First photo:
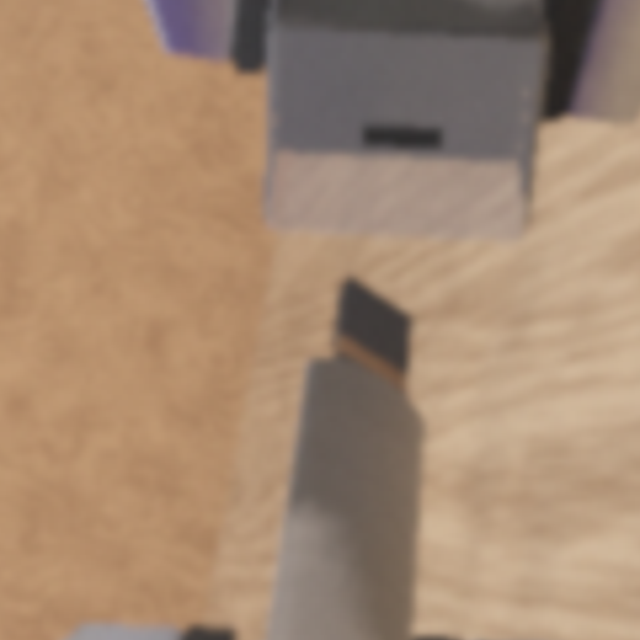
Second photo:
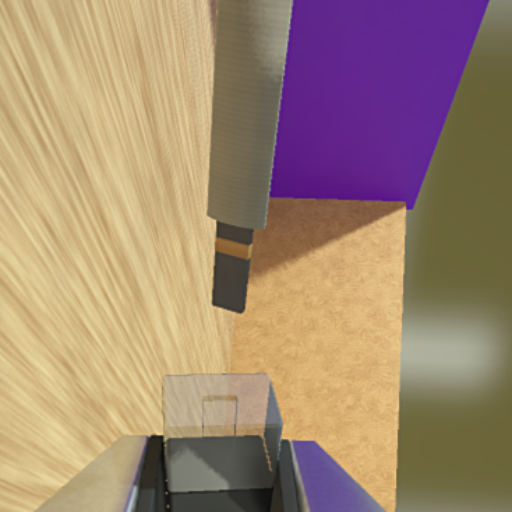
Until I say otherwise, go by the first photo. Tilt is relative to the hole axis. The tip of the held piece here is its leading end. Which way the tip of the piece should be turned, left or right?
It should be turned to the left.
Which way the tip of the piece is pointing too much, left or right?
It points too much to the right.
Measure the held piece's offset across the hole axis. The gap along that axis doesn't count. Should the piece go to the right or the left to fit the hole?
It should go to the right.
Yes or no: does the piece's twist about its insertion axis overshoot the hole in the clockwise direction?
Yes
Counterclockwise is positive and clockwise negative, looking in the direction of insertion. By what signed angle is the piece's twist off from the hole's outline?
-31.4°
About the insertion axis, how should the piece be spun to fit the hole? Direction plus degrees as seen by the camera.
CCW 31.4°
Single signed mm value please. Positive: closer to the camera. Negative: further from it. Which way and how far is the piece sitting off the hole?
-5
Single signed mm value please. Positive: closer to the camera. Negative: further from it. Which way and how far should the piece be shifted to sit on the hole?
5
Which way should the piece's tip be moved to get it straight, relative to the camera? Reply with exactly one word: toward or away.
away
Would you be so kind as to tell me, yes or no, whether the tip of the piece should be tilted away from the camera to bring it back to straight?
Yes
